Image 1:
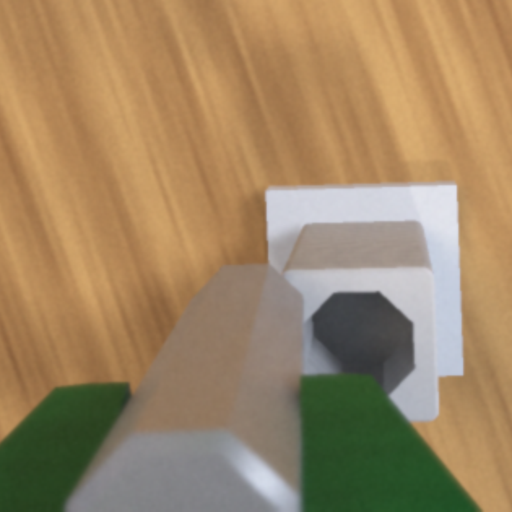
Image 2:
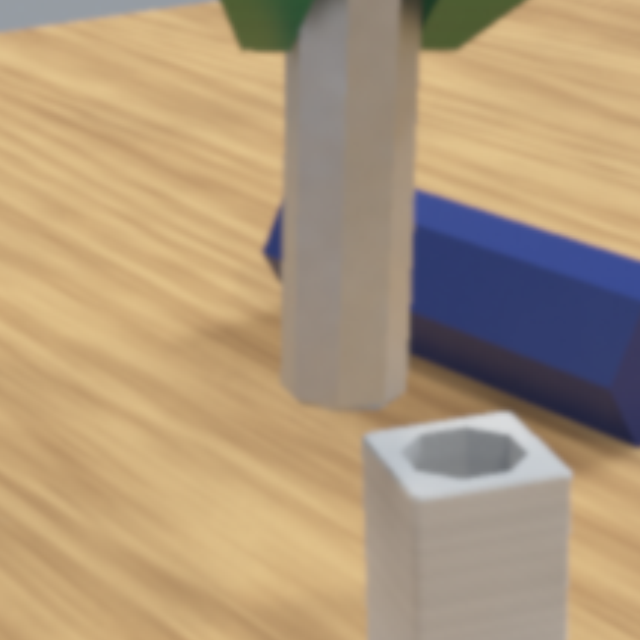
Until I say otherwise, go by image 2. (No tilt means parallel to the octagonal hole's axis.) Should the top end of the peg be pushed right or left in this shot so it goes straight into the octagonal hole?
Left.
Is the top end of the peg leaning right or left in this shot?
Right.
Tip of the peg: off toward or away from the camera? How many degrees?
Toward, 4.8°
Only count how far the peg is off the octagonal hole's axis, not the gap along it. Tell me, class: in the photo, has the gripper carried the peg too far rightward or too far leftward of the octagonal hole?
It has carried it too far leftward.
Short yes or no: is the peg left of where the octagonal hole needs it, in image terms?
Yes
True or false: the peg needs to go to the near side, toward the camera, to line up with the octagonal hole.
True
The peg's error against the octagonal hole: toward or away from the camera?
Away
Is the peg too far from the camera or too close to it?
Too far from the camera, by 1 mm.
